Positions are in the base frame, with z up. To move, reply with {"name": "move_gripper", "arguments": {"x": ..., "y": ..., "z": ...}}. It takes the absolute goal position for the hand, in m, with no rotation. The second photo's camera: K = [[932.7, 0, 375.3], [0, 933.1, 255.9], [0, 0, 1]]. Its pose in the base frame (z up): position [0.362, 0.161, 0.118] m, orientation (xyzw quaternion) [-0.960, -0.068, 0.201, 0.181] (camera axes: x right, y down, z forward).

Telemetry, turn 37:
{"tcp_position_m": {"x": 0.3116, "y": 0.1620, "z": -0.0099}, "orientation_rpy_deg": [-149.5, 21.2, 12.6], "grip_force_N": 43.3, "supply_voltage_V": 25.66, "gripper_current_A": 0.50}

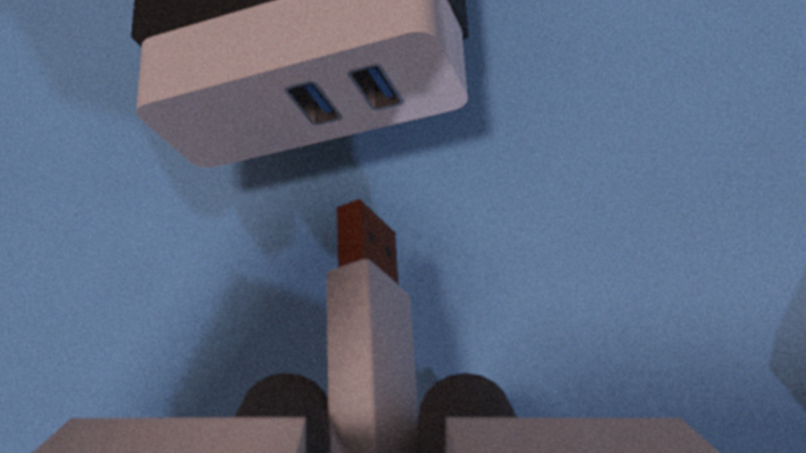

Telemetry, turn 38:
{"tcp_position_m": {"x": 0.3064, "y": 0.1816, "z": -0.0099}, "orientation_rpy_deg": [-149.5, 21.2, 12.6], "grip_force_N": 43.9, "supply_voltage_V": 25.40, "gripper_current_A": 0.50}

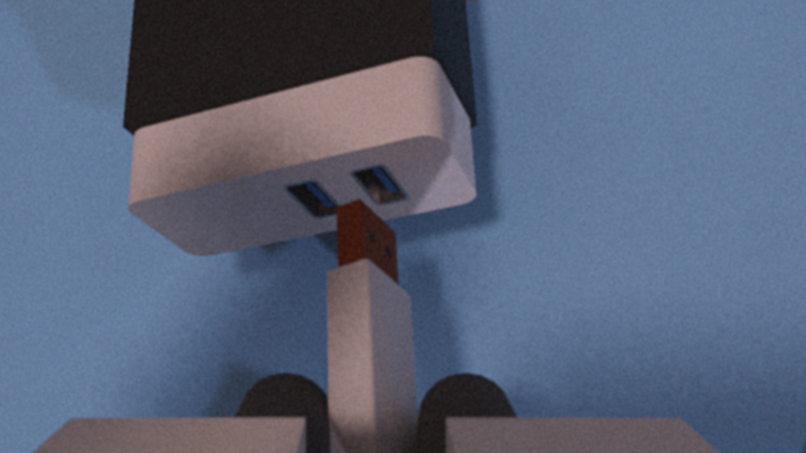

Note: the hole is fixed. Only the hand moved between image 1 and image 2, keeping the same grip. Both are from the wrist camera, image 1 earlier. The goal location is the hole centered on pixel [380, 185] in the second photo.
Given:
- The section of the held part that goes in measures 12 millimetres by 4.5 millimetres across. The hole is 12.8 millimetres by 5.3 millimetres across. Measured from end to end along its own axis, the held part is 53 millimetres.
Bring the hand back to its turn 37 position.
{"name": "move_gripper", "arguments": {"x": 0.3116, "y": 0.1620, "z": -0.0099}}
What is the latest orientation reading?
[-149.5, 21.2, 12.6]
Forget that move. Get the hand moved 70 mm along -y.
{"name": "move_gripper", "arguments": {"x": 0.3064, "y": 0.1116, "z": -0.0099}}
